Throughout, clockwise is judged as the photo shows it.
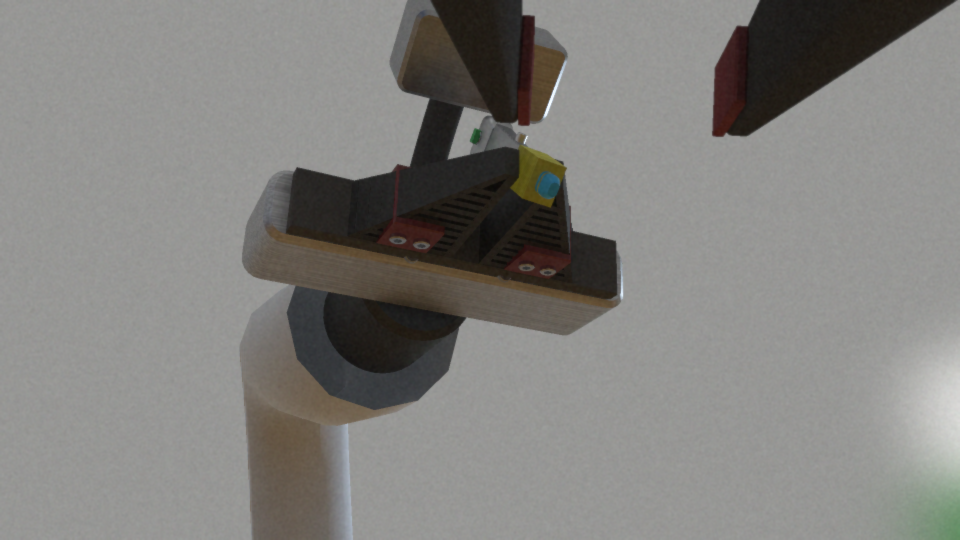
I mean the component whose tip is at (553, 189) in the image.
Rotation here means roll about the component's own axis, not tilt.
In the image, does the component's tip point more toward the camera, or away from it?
toward
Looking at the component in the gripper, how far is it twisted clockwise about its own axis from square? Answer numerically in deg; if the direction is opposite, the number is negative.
4
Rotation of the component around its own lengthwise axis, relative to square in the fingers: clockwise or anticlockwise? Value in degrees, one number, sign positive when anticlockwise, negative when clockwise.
-4
